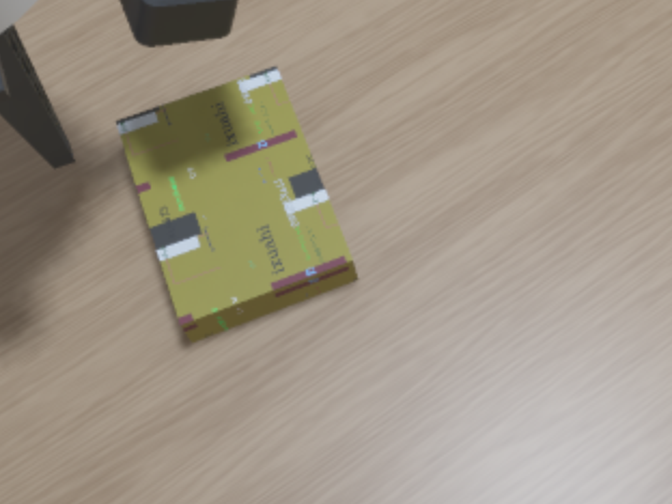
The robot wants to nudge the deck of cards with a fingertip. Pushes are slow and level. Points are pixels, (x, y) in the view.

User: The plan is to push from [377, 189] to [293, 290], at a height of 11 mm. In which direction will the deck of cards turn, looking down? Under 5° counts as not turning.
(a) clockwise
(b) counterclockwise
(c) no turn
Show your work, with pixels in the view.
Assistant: In the view, it goes mostly down.
The center of mass is at [235, 199].
The push's line passes right of the center of mass.
Pushing down, right of the center of mass, turns it clockwise.
Answer: a
